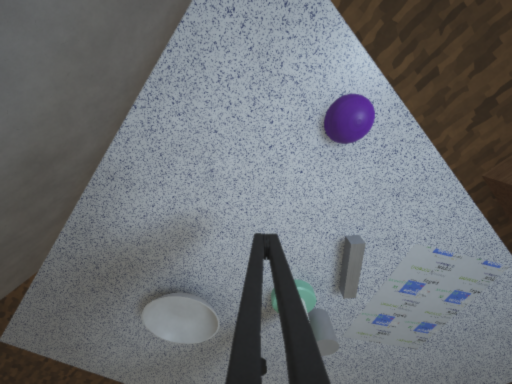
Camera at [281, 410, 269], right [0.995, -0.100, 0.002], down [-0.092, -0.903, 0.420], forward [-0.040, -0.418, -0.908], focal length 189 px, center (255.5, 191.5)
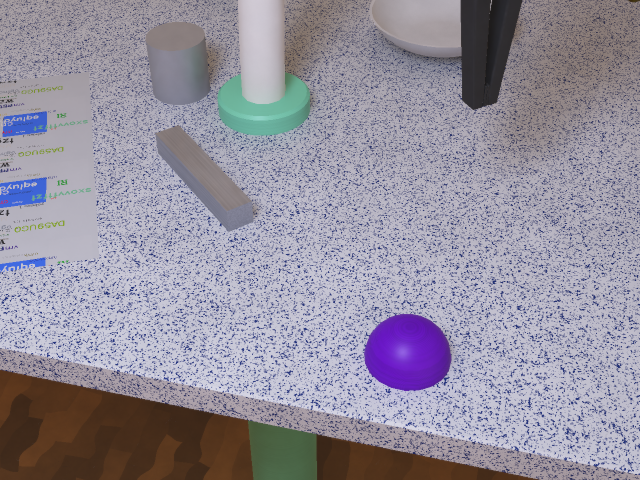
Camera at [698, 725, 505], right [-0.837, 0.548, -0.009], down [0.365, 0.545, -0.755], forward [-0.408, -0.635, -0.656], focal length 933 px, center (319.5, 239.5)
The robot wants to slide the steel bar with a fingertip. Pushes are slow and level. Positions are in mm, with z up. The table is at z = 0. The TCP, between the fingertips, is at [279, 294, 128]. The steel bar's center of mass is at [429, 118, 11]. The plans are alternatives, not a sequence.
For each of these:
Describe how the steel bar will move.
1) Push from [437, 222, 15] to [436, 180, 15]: It slides along with almost no turn.
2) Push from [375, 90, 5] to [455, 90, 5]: It slides, and turns counterclockwise by about 40° (seen from above).
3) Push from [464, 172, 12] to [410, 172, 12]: It slides, and turns counterclockwise by about 30° (seen from above).
